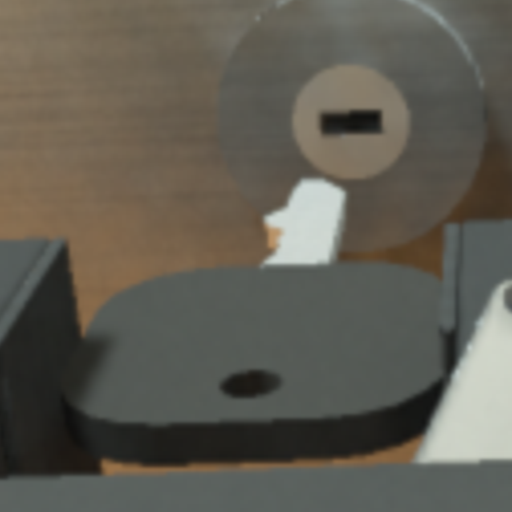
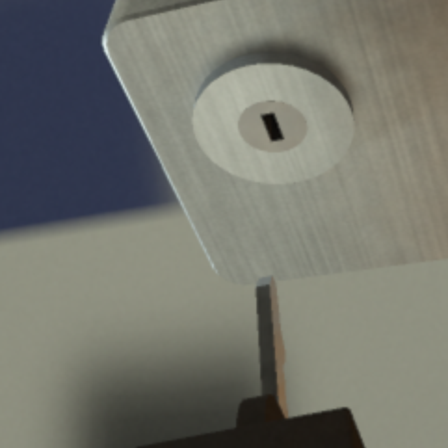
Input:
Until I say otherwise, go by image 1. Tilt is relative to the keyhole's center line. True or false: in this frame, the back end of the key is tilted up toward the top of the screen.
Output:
False
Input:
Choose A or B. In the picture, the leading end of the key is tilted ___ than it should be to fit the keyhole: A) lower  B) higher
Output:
B
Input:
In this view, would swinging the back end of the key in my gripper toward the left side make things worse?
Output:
No
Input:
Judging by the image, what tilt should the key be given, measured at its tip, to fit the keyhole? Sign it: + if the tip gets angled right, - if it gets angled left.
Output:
2°
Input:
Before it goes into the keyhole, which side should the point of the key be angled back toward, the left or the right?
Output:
It should be angled back toward the right.
